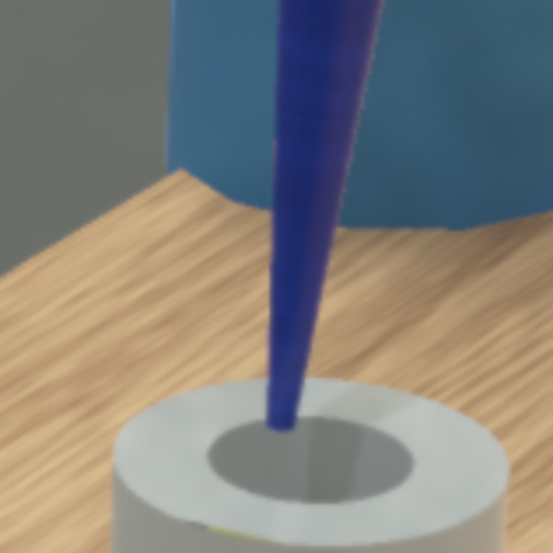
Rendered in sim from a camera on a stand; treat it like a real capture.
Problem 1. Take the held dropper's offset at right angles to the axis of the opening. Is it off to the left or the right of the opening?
left
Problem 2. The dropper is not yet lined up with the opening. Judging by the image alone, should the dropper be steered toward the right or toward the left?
Toward the right
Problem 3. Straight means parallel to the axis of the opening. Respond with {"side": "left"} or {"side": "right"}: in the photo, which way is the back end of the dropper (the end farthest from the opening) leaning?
{"side": "right"}
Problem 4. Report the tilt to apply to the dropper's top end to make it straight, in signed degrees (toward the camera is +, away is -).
-2°
